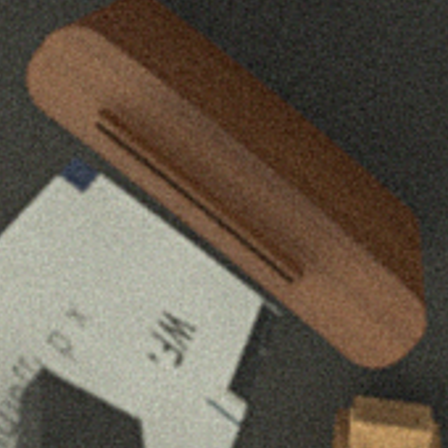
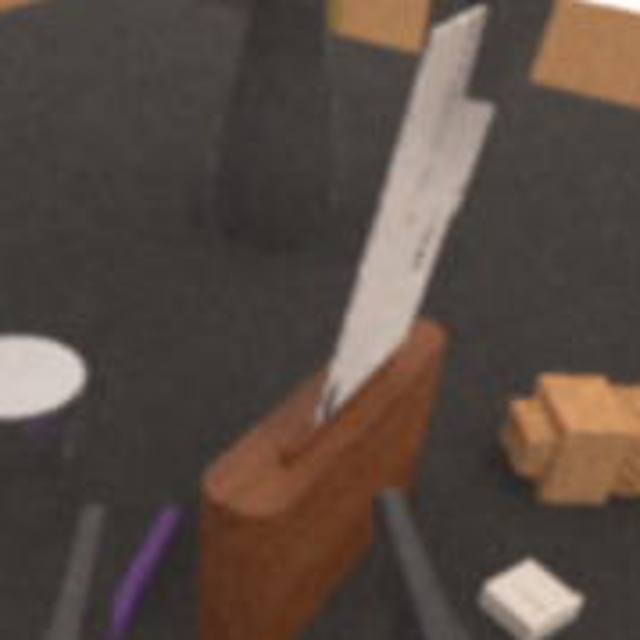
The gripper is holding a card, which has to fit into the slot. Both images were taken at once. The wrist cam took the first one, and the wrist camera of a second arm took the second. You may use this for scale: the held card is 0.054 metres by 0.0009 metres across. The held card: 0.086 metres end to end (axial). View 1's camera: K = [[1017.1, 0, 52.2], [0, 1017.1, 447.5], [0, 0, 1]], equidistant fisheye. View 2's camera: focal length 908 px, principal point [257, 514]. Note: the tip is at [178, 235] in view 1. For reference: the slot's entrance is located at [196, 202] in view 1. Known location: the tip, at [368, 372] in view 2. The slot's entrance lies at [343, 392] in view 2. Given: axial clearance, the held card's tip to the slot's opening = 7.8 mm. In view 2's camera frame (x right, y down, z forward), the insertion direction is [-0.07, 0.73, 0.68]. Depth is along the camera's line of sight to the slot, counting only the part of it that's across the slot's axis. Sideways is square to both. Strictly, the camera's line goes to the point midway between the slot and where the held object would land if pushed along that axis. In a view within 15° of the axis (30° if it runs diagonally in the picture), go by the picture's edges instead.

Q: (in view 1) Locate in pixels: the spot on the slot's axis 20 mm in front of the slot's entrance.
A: [178, 233]

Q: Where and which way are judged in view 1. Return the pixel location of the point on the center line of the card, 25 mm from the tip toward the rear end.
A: [145, 291]

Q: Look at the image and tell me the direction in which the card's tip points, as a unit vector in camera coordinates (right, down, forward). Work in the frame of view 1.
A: [0.36, -0.59, 0.73]

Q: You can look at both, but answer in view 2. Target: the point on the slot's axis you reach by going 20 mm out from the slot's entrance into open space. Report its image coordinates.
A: [354, 325]

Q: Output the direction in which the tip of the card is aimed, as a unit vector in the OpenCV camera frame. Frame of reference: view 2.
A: [-0.18, 0.68, 0.71]

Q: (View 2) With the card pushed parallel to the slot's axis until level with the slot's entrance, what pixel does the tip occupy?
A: [363, 398]

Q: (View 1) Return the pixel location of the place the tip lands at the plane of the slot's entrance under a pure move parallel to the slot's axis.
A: [185, 223]

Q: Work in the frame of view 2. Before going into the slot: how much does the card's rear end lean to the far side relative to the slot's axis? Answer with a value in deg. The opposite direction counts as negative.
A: -2

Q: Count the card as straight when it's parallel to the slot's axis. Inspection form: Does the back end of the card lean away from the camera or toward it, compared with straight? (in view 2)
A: The back end leans 2° toward the camera.

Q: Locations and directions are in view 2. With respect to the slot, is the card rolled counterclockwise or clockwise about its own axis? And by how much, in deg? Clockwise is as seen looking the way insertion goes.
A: 1° counterclockwise

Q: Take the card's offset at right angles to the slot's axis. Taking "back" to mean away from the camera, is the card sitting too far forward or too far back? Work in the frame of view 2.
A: too far forward

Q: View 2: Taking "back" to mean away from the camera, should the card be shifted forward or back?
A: back

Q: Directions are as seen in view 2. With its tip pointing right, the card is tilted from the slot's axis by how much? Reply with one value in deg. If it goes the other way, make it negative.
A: -7

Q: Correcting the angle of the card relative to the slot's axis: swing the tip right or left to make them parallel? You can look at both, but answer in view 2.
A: Right

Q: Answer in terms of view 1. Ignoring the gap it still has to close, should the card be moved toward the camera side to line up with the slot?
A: Yes

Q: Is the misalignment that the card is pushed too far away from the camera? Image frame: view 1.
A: Yes
